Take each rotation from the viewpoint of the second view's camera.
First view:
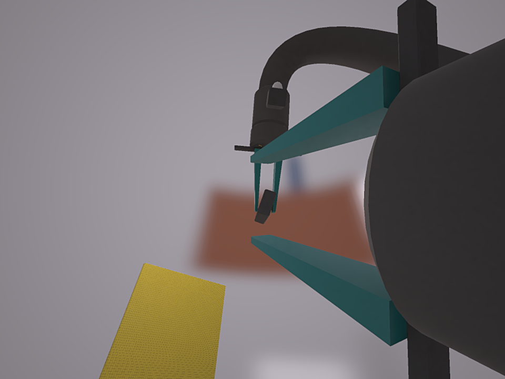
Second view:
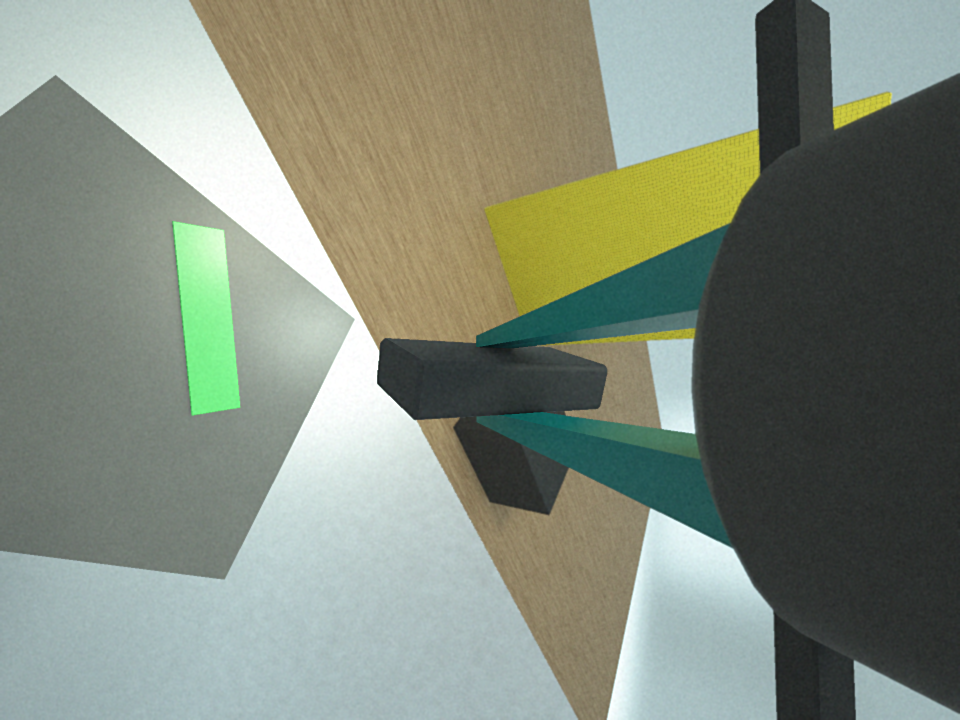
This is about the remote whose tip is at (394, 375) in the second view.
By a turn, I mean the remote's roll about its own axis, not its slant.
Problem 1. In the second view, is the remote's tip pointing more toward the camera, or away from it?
toward

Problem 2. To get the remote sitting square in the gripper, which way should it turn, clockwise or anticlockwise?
anticlockwise

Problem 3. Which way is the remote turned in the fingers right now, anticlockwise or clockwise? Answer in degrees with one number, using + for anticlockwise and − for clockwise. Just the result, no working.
-15.6
